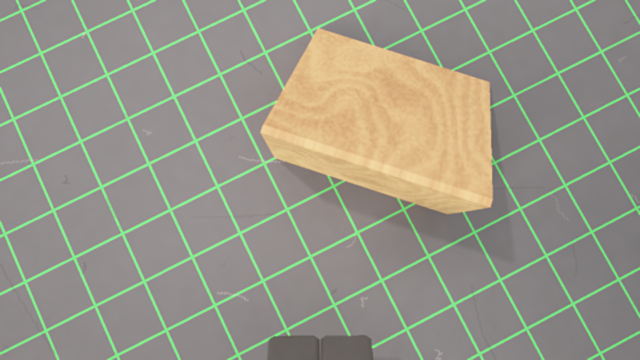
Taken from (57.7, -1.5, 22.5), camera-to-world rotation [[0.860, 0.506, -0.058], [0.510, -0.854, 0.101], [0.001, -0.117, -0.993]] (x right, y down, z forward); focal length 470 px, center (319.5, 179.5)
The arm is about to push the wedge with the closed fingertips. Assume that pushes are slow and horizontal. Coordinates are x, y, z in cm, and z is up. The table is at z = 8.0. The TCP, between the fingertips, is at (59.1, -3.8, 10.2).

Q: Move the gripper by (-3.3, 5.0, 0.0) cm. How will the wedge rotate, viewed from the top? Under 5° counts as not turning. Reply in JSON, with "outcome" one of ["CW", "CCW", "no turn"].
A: {"outcome": "CW"}

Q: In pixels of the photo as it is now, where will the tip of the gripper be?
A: (306, 112)

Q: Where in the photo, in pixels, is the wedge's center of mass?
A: (380, 130)

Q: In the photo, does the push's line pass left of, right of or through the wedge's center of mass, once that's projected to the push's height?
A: Left of it
